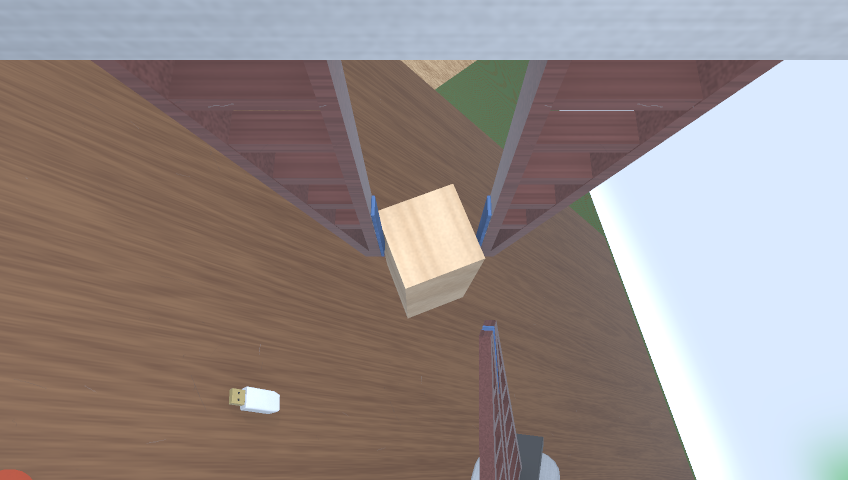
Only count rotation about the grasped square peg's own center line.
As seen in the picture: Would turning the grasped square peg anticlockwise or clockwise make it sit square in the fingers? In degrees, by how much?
clockwise, 21°
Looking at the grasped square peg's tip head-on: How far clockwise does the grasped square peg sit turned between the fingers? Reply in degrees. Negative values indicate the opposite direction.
21
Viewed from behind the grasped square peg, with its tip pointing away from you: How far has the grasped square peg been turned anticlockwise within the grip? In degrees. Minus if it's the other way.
21
